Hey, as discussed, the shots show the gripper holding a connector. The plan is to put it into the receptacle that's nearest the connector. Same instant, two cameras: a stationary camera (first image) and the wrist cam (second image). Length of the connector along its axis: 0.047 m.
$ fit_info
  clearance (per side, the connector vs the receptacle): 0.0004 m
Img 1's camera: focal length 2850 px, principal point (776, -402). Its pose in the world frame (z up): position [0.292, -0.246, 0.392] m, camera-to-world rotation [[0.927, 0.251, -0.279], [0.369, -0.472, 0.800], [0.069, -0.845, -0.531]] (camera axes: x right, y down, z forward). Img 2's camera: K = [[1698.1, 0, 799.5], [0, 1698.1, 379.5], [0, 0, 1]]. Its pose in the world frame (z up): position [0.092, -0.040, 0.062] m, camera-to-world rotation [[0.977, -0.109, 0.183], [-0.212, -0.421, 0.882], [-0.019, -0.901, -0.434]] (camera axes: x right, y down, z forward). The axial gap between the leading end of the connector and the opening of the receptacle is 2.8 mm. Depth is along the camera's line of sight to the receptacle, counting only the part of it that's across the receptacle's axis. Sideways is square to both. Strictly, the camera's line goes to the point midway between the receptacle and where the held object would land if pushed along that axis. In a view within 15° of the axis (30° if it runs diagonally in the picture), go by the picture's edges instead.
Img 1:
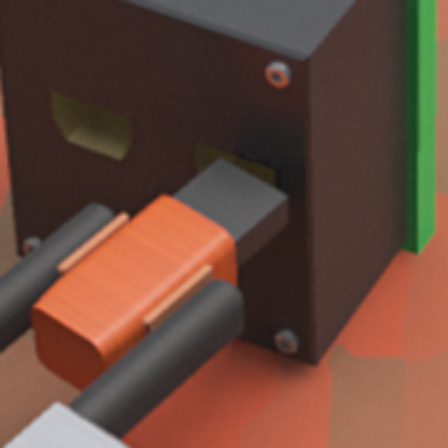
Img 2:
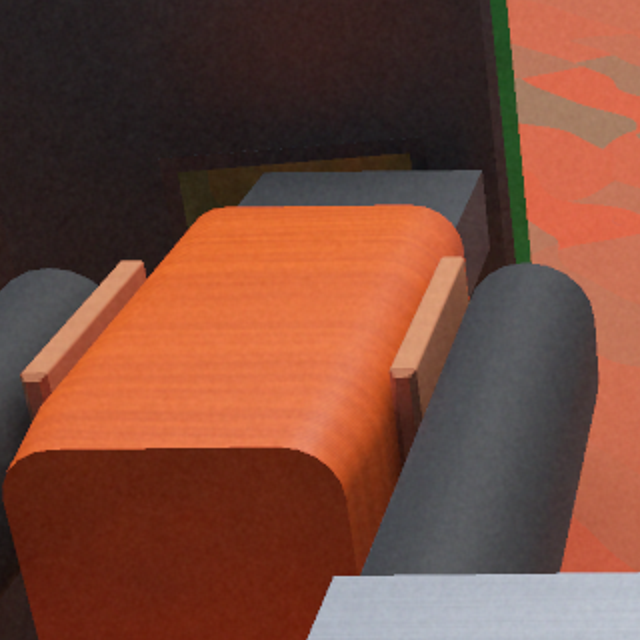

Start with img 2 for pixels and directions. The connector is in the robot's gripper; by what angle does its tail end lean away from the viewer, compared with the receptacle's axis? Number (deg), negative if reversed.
3

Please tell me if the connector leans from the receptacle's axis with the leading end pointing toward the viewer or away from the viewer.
toward
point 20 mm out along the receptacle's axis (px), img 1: (177, 249)

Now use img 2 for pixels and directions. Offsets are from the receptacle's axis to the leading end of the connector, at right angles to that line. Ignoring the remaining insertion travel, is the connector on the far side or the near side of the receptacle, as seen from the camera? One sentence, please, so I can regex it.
It is on the near side.

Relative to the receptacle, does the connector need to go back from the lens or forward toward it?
Back from the lens, 1.3 mm.

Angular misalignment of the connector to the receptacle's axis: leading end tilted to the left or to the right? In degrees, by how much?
11° right

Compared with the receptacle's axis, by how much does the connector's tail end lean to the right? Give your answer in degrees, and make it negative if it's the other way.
-11
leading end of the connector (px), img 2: (382, 235)
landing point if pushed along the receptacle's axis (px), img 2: (382, 223)
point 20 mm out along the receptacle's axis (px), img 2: (292, 336)
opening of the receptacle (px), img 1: (235, 178)
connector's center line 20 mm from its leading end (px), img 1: (178, 262)
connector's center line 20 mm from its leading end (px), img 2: (318, 350)
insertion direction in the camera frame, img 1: [0.37, -0.47, 0.80]
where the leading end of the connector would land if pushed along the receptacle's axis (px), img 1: (263, 187)
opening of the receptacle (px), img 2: (305, 232)
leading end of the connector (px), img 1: (255, 196)

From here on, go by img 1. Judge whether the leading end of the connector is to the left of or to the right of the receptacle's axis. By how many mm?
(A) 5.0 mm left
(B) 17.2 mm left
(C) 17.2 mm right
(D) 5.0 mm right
D
